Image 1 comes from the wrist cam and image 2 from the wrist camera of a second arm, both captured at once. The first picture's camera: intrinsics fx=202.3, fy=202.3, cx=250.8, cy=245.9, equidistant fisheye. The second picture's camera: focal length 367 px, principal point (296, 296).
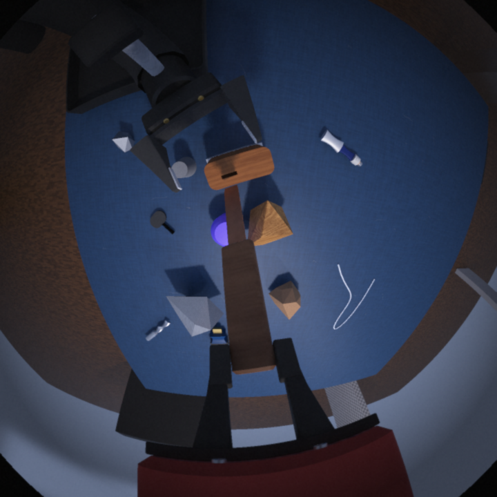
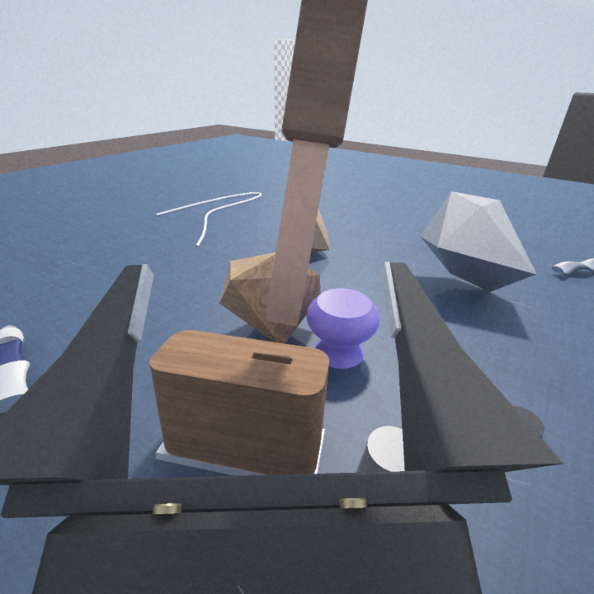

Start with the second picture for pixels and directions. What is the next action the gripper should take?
Tilt the grasped knife's tail end 8.1° to the left and 18.7° toward the viewer, pivoting on its tip. Roll it 4.1° clockwise, as seen from its tail end. Shift the grasped knife 4 mm to the left and 9 mm toward the viewer. Then guide it straight in.
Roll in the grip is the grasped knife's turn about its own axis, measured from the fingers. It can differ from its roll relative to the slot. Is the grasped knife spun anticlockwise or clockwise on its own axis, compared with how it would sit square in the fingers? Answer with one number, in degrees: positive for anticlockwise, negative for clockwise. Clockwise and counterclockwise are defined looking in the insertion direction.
+19.3
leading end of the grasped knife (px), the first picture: (230, 186)
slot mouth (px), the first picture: (229, 175)
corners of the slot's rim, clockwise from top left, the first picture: (221, 175), (236, 170), (237, 174), (222, 179)
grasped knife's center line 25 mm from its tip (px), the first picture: (232, 203)
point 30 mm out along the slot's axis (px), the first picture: (229, 182)
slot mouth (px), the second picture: (271, 358)
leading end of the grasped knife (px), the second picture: (281, 323)
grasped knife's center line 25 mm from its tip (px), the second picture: (291, 261)
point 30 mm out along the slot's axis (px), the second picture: (272, 289)
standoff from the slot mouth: 11 mm
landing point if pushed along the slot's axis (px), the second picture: (281, 345)
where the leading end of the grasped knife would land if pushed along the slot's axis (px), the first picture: (230, 184)
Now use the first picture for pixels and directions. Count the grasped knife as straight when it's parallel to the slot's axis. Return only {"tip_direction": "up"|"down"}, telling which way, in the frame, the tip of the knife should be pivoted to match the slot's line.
{"tip_direction": "down"}
